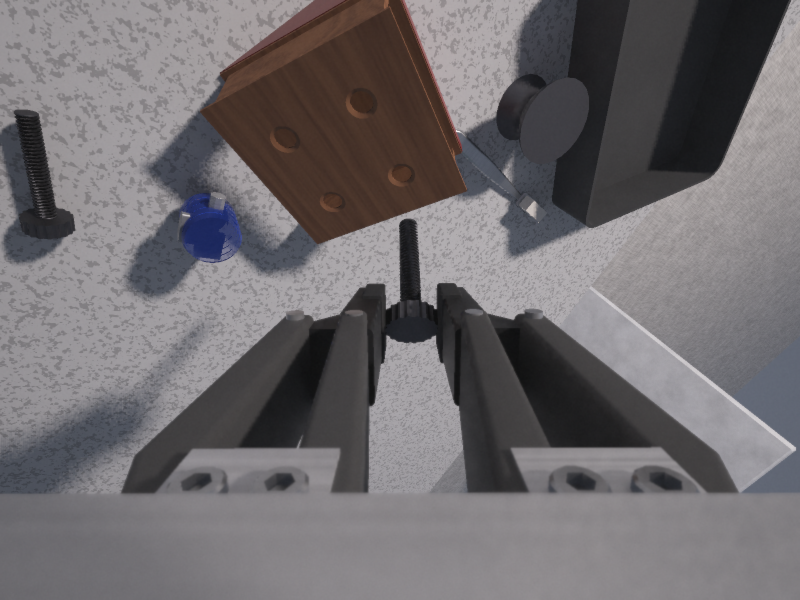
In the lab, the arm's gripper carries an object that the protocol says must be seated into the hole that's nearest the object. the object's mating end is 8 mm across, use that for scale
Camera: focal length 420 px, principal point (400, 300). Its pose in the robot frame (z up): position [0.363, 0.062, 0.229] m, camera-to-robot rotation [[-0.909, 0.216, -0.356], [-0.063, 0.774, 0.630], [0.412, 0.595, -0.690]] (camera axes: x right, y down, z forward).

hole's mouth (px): (401, 175)
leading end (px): (408, 224)
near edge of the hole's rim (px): (401, 166)
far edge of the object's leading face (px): (408, 230)
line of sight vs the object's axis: 46 degrees
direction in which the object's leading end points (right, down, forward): [-0.01, -0.83, 0.56]
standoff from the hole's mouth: 33.2 mm
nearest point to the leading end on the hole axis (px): (401, 224)
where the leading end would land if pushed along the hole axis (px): (407, 175)
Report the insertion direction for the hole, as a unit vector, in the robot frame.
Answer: [-0.39, -0.24, -0.89]
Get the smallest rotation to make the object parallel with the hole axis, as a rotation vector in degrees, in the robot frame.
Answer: [2, 1, -1]
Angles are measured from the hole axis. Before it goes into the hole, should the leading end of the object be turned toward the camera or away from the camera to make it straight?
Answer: away
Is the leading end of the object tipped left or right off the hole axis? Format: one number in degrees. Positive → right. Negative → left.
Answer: -1
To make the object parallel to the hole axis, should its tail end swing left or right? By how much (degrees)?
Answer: left, 1 degree
